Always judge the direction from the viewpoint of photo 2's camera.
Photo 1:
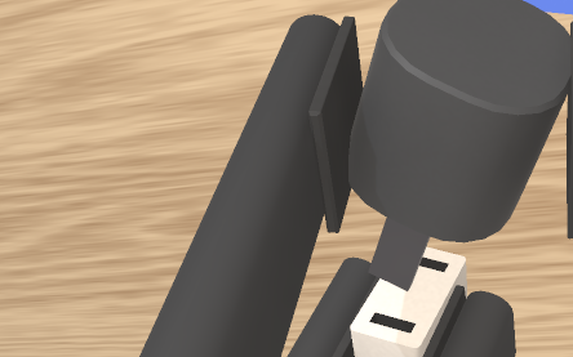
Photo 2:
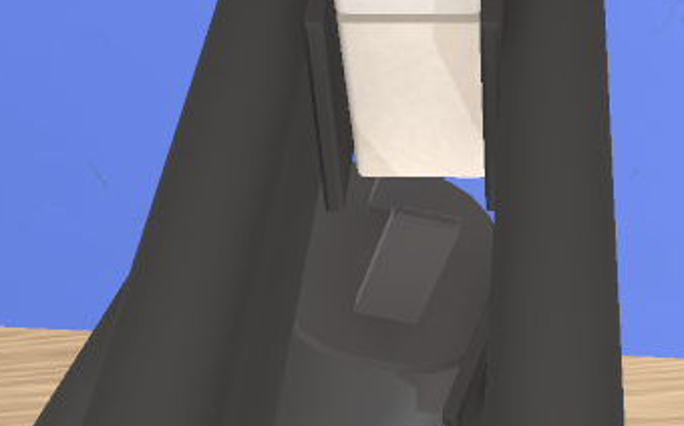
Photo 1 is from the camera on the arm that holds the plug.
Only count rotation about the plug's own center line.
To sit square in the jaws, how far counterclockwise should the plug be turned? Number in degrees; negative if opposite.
-17

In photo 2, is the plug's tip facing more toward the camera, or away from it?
Toward
